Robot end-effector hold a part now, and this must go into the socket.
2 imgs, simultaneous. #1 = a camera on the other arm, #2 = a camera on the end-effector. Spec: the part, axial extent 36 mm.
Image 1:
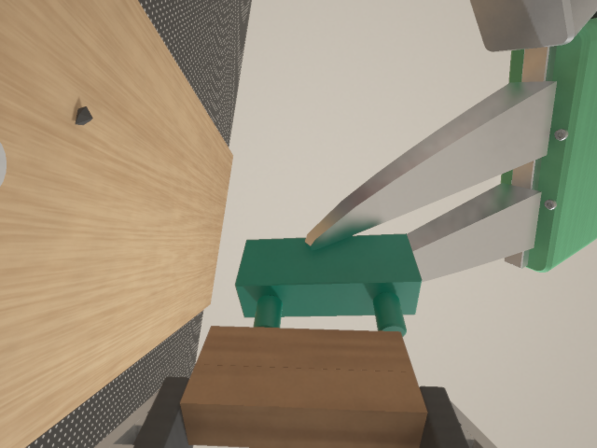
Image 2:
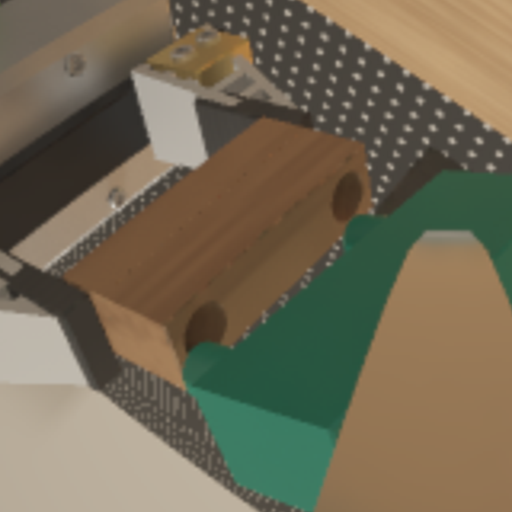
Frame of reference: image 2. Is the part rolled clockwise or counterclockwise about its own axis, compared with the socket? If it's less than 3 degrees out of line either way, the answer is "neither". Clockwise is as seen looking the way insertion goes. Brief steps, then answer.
Across its leading end, its midline runs from [277, 276] to [292, 319]
Matched to the socket, that would run from [276, 277] to [294, 318]
So it's rolled about 5° clockwise
Final answer: Clockwise
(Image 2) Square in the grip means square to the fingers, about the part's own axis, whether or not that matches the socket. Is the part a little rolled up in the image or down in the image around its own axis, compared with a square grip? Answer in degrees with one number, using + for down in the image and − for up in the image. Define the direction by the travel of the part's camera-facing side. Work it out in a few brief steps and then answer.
Across its leading end, its midline runs from [277, 276] to [292, 319]
Square in the fingers, that would run from [279, 275] to [290, 321]
So it's rolled about 6° down in the image
Final answer: +6
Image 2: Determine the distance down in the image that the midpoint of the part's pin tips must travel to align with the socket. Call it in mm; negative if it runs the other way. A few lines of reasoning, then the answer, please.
Leading end at [285, 298], socket at [281, 258]
Gap along the axis ≈ 6.0 mm
Pushed straight in, it lands at [256, 287]
Its miss has a component of 35.6 px down in the image
Scale that way ≈ 6.26 px/mm
Offset = 35.6 / 6.26 = 5.7 mm
Final answer: -5.7
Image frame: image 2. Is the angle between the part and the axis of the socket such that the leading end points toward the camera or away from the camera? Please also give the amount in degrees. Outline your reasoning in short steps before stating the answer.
If it were straight, the part would be seen about 56° from end-on
It's seen about 46° from end-on
Its tail end leans 56 - 46 = 10° toward the camera, so its leading end points away from the camera
Final answer: Away, 10 degrees
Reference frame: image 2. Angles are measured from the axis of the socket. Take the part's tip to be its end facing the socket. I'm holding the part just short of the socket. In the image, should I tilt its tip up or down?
Up
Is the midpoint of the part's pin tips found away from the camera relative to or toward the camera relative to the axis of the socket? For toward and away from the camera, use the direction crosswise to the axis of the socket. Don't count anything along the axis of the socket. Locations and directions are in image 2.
Toward
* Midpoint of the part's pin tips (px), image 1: [328, 334]
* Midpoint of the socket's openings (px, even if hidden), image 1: [304, 347]
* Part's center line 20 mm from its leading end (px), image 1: [326, 284]
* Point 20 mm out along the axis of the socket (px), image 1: [306, 302]
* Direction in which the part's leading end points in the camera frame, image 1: [-0.04, 0.60, -0.80]
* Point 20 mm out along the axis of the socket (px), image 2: [383, 296]
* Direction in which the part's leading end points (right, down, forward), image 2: [-0.83, -0.11, 0.55]
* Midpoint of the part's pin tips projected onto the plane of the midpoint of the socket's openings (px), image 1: [328, 349]
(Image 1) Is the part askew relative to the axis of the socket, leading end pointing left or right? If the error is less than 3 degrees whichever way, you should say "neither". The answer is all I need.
neither
